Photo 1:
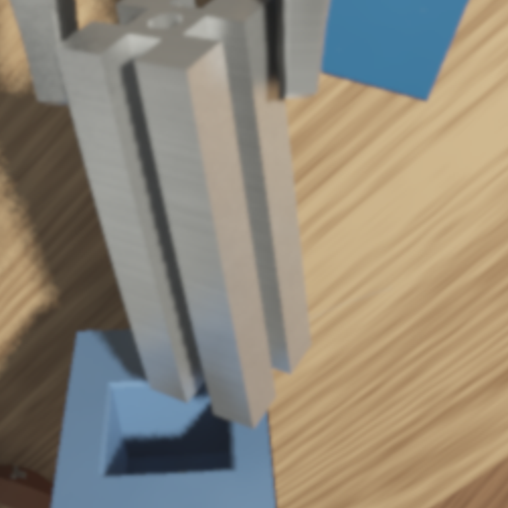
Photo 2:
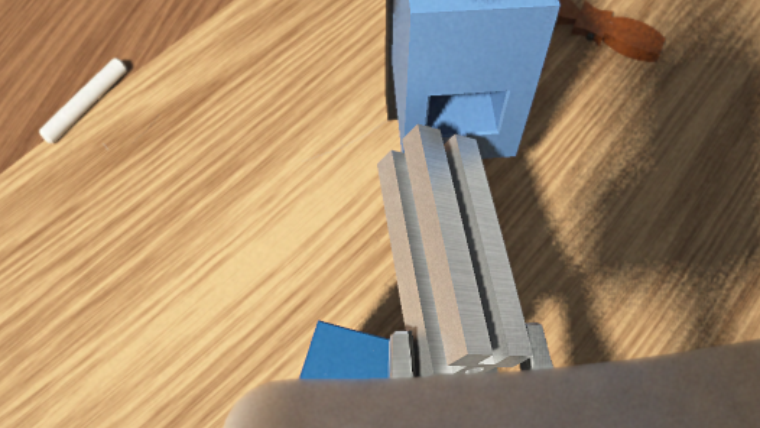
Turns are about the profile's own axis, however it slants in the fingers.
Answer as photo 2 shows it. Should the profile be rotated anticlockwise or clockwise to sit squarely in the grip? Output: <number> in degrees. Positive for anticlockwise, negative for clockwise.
30
